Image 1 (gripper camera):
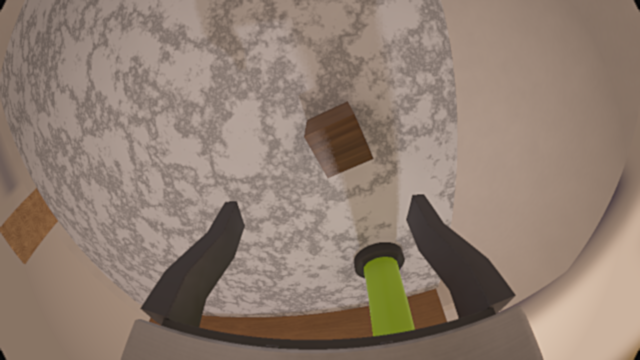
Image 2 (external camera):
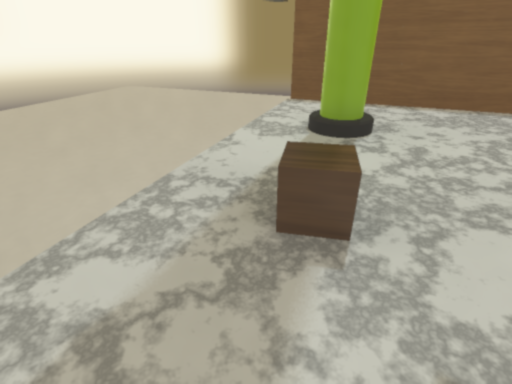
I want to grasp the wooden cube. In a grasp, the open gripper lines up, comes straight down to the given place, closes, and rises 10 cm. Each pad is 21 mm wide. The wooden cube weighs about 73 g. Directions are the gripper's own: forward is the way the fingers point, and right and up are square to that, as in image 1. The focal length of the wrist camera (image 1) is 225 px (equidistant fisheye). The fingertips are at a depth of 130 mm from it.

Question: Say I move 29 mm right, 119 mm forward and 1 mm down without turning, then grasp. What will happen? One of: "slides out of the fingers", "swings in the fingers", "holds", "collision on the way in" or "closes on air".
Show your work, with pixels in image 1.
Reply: Open fingertips: (300, 138) and (396, 135)
Their height above the table: 20 mm
Way in: clear.
The fingers overlap it by 29 mm from their tips.
Width at the pads: 56 mm
Once gripped, the pads press on it about 15° from head-on.
Weight: about 73 g
Center of mass: (338, 137), 0 mm horizontally from the middle of where it's gripped
The pads can hold that.
Answer: holds

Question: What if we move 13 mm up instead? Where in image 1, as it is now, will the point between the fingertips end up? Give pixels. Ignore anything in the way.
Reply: (324, 195)

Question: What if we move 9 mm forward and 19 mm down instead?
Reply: (325, 225)

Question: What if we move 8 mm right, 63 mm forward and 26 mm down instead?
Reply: (333, 187)

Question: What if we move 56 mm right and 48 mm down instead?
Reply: (401, 256)
